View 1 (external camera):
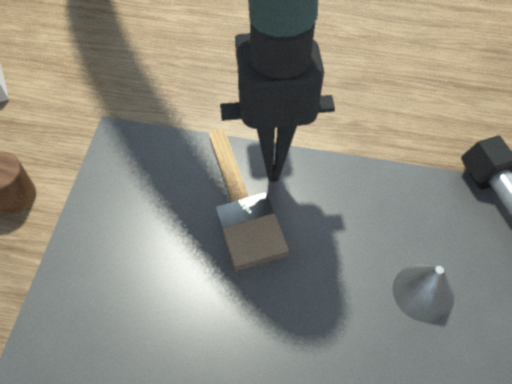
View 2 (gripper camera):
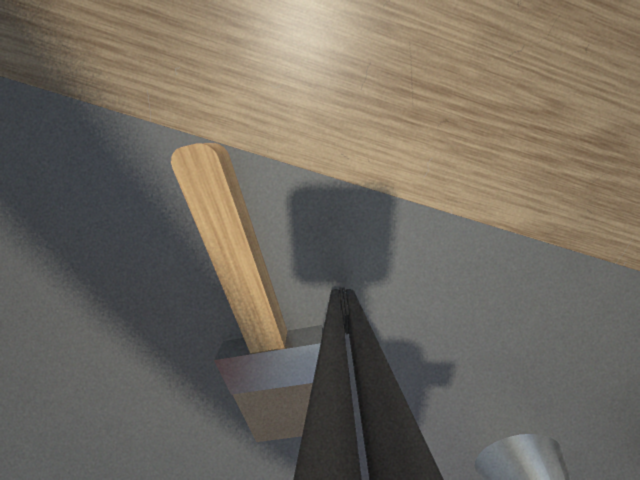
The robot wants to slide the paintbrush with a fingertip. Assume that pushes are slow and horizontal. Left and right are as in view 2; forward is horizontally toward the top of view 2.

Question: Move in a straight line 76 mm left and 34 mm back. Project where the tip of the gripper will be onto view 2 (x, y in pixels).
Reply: (199, 348)

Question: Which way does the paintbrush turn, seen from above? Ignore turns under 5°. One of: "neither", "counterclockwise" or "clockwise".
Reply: counterclockwise
